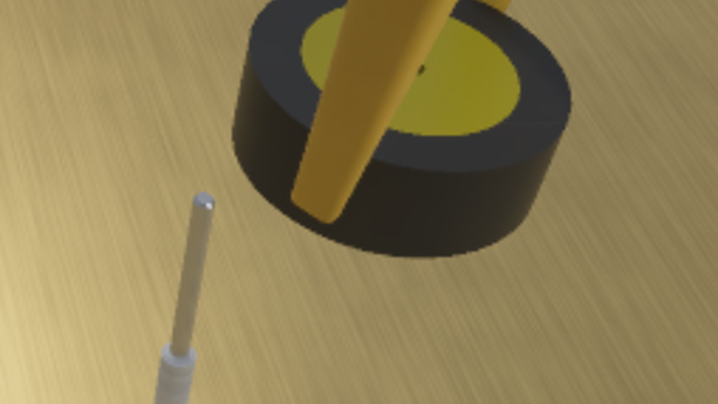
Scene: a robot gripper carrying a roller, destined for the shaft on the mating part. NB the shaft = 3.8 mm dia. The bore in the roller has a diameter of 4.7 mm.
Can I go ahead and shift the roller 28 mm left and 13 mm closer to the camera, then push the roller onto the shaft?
Yes. It's already straight, so go ahead.
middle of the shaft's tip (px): (204, 198)
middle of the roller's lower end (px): (383, 156)
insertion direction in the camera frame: [-0.11, 0.60, 0.79]
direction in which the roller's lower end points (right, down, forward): [-0.13, 0.62, 0.77]
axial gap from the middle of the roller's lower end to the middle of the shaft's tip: 6 mm
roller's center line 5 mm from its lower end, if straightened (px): (390, 132)
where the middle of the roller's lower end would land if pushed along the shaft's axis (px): (375, 184)
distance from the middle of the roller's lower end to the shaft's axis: 31 mm
